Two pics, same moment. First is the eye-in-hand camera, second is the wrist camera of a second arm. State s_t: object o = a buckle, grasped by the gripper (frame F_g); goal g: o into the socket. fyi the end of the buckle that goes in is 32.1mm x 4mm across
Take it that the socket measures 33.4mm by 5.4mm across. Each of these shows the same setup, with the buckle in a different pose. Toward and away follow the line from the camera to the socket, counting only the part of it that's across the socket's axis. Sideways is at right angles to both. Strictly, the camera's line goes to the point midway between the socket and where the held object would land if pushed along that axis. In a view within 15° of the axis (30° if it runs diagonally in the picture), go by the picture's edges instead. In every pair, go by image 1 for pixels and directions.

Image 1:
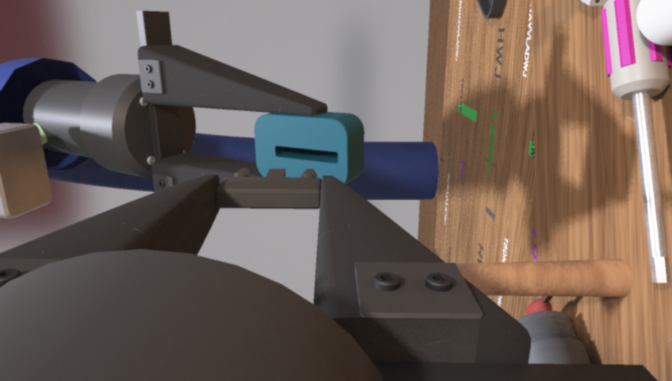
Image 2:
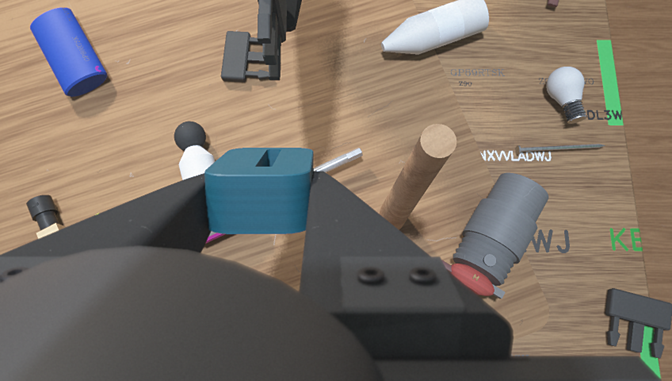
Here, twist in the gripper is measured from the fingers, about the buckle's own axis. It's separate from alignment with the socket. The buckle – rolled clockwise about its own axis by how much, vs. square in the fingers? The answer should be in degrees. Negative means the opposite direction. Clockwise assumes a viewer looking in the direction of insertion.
0
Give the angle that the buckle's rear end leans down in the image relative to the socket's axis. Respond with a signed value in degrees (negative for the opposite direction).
12
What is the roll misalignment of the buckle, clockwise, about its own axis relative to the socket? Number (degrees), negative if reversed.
1
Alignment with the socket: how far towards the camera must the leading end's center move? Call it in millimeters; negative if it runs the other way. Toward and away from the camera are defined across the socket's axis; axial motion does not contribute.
-5.2
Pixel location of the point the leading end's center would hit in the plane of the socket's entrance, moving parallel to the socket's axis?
(316, 156)
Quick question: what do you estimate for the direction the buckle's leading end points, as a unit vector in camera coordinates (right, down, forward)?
[0.01, -0.30, 0.95]

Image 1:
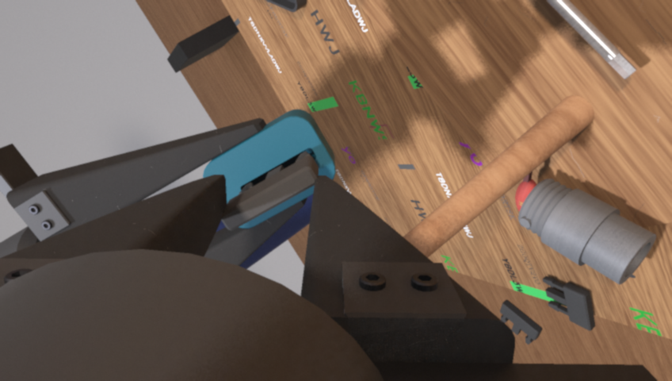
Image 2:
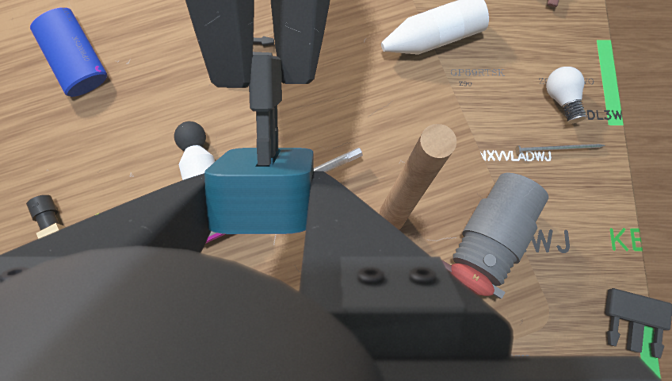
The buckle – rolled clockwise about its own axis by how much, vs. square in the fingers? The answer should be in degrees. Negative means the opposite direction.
-30
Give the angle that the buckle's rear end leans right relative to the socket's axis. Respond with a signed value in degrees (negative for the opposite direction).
0
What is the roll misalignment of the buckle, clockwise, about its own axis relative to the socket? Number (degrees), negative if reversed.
0
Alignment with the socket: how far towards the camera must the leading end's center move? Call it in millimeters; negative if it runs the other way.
-0.1
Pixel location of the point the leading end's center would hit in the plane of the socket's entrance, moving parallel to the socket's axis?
(277, 172)
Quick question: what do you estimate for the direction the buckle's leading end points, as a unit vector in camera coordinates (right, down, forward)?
[0.01, -0.31, 0.95]
